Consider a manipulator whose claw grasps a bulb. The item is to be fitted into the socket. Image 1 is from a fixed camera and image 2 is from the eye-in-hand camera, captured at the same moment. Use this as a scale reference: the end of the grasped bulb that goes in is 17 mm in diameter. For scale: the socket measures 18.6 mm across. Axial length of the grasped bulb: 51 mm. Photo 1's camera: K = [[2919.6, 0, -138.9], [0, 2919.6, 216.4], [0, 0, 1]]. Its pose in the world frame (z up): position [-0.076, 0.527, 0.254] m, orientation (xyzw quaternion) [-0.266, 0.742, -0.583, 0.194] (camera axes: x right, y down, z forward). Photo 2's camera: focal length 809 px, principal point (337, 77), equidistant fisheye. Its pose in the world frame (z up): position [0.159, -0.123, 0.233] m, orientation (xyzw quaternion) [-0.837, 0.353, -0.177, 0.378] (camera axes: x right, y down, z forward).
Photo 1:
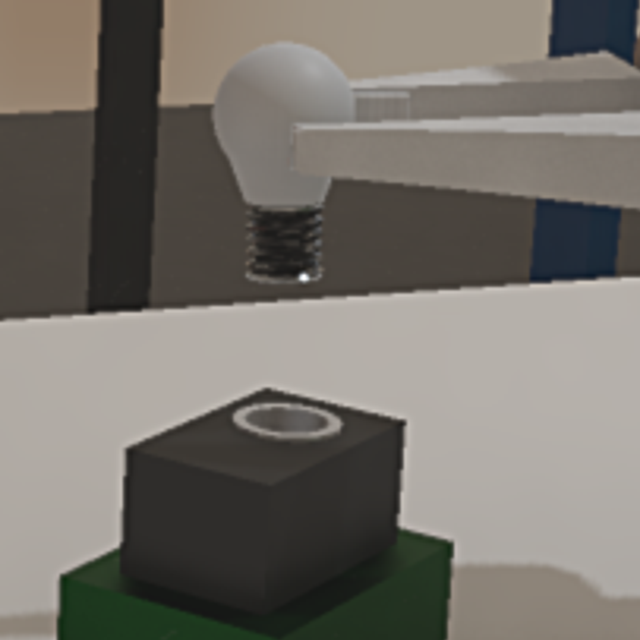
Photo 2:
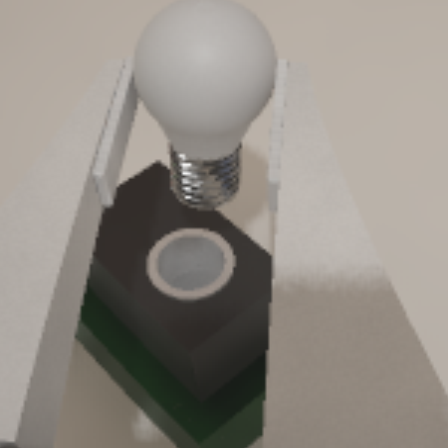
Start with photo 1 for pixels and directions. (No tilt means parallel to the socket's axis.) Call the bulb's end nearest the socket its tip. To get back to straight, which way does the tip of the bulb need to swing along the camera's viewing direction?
Away from the camera
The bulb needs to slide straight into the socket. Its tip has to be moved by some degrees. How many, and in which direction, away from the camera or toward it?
4 degrees, away from the camera.
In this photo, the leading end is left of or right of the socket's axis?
Left
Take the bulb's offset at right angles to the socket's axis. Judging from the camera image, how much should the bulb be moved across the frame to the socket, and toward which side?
2.5 mm toward the right
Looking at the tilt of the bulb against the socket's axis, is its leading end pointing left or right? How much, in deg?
3° right
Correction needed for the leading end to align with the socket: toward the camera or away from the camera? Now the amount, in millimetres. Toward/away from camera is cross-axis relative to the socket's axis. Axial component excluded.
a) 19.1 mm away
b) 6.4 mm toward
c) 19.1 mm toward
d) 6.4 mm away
b
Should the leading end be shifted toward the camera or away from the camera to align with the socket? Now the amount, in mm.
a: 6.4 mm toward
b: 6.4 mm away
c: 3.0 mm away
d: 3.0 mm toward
a
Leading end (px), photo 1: (284, 276)
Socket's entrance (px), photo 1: (287, 420)
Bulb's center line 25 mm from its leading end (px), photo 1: (284, 163)
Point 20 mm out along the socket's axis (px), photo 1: (292, 332)
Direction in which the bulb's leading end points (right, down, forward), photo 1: [0.03, 0.98, 0.17]
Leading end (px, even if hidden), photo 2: (205, 185)
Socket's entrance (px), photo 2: (190, 262)
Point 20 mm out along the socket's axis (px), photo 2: (182, 215)
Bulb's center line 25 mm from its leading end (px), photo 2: (205, 106)
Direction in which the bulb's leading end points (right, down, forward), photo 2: [-0.10, 0.78, 0.62]
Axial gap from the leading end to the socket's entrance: 30.8 mm
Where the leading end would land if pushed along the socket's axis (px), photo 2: (216, 260)
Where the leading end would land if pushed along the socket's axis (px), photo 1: (276, 410)
